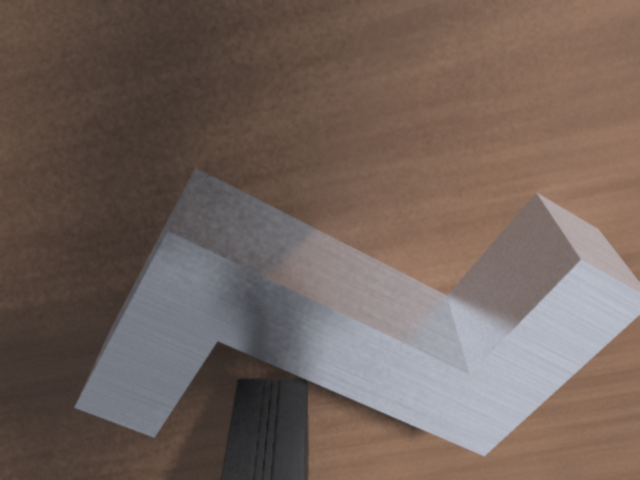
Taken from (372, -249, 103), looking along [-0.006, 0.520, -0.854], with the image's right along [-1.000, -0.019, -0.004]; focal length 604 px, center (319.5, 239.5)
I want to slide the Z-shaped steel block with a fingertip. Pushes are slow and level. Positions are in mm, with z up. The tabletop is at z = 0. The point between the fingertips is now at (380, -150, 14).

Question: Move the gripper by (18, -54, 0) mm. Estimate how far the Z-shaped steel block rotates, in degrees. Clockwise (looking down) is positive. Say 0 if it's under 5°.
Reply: 40
